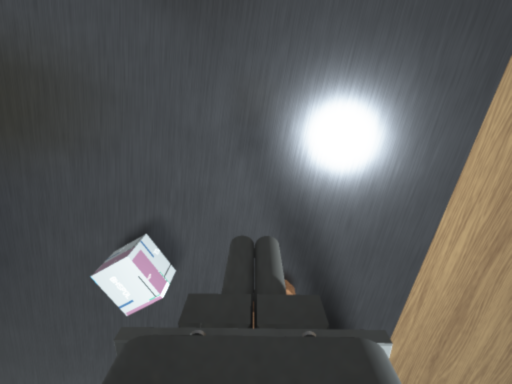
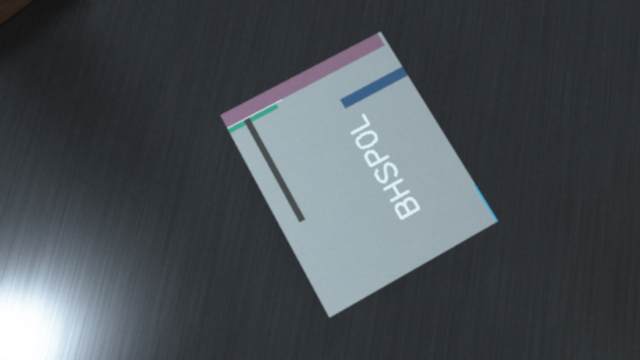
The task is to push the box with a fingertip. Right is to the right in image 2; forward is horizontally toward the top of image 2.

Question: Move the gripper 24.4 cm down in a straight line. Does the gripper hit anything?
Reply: Yes
